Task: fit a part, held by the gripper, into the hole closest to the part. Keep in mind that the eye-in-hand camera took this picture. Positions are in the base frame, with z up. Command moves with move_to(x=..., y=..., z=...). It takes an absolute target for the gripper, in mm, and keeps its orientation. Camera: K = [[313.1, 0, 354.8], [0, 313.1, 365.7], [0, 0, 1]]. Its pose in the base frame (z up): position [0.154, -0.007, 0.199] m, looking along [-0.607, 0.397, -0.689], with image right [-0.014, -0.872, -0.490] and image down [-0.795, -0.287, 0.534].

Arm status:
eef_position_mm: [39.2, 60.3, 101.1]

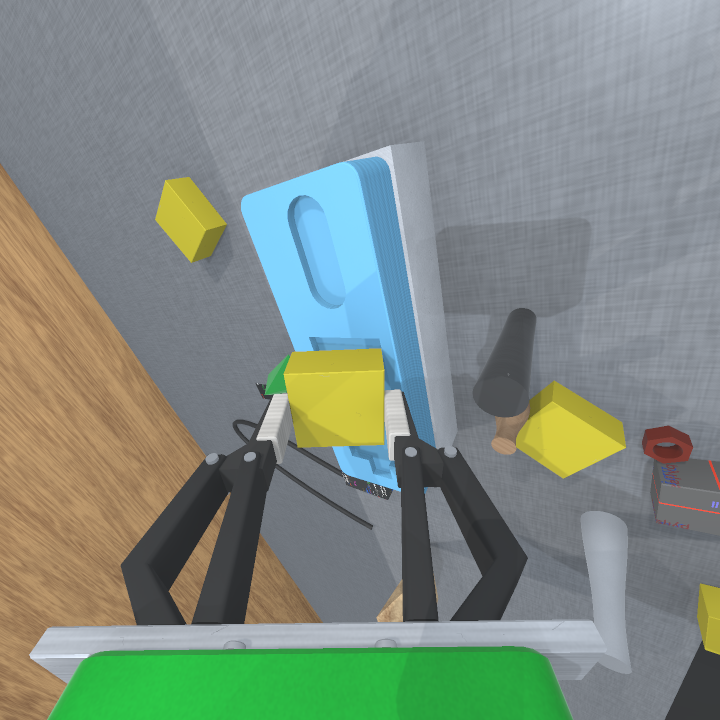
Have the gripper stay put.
move_to(x=39.2, y=60.3, z=101.1)
